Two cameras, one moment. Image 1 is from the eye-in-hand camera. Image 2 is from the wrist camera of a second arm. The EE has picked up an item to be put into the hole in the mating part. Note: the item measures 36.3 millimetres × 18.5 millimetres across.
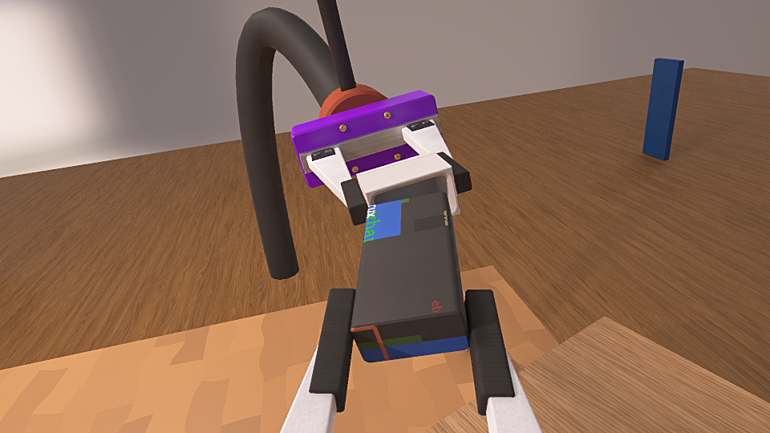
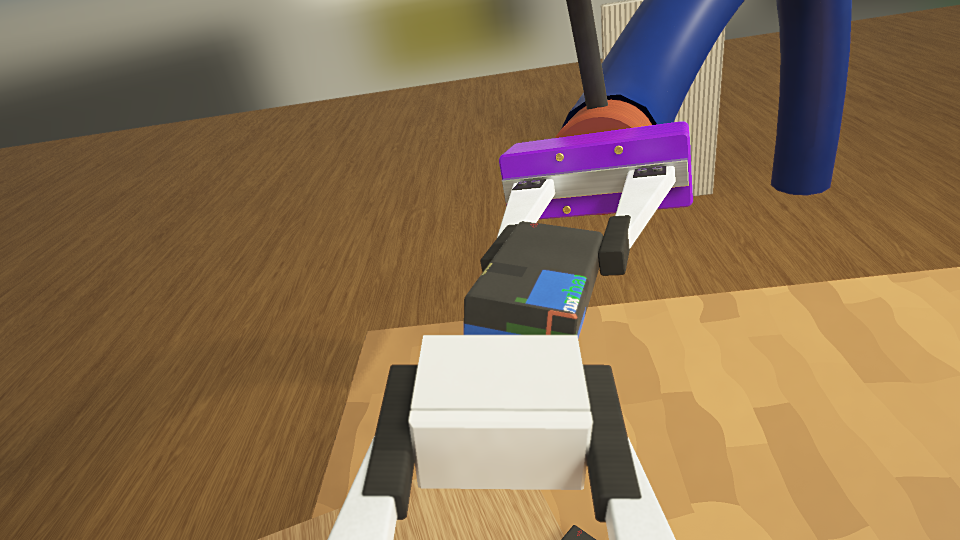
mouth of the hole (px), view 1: [414, 203]
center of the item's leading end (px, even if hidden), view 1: [410, 215]
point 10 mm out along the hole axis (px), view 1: [419, 211]
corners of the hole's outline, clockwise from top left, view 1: [373, 197], [446, 174], [453, 210], [383, 232]
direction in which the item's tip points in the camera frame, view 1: [0.05, -0.57, 0.82]
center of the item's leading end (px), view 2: [517, 328]
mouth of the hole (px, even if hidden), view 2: [500, 367]
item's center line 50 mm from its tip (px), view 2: [548, 265]
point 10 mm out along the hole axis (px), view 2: [499, 344]
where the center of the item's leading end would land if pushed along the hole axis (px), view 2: [518, 362]
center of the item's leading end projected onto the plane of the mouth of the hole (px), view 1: [402, 203]
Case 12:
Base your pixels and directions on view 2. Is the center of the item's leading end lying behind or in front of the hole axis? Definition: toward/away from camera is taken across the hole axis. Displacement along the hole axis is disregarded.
in front
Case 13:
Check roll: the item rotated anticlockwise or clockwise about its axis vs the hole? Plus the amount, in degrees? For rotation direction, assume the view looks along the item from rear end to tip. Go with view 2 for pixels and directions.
anticlockwise, 2°
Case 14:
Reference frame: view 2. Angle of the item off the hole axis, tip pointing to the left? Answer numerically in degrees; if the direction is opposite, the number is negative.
16
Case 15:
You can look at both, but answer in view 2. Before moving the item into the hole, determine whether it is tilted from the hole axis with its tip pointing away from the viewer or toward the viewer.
toward
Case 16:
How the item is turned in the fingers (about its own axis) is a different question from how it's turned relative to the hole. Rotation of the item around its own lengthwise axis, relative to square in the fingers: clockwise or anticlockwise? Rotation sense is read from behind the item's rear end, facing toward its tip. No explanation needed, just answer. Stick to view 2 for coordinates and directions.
anticlockwise
